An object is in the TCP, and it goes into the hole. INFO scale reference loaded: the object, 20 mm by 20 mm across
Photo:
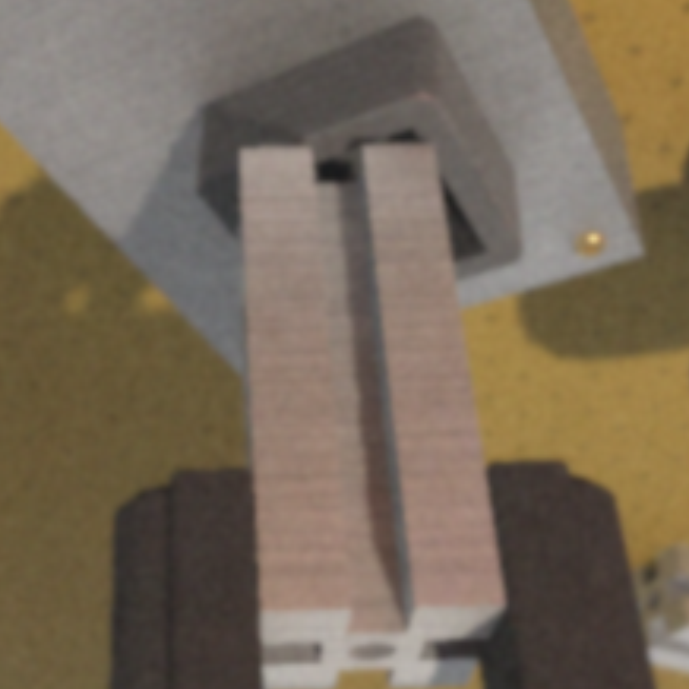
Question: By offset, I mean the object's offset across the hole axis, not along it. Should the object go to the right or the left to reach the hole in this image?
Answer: The right
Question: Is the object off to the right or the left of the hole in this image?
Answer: The left
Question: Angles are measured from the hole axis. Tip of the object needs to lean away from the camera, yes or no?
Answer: Yes
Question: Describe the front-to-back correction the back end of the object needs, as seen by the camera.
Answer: Leaning toward the camera
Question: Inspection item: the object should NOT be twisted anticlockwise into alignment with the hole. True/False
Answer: False
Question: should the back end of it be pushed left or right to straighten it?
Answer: left
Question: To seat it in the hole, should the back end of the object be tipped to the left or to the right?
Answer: left
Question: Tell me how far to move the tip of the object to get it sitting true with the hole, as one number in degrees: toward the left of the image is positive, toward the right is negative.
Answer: -5°
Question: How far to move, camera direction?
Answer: 4.7 mm away from the camera.
